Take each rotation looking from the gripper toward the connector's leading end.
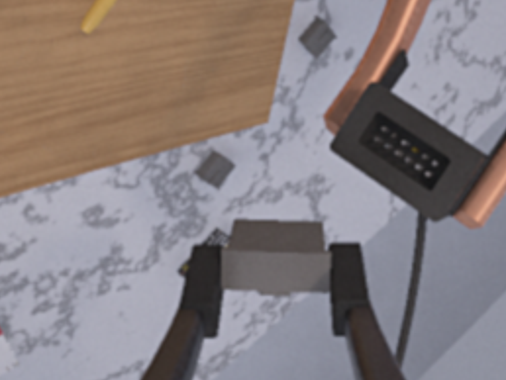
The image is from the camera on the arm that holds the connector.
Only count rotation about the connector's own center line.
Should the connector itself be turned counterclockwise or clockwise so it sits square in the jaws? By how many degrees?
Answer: 2.9° counterclockwise
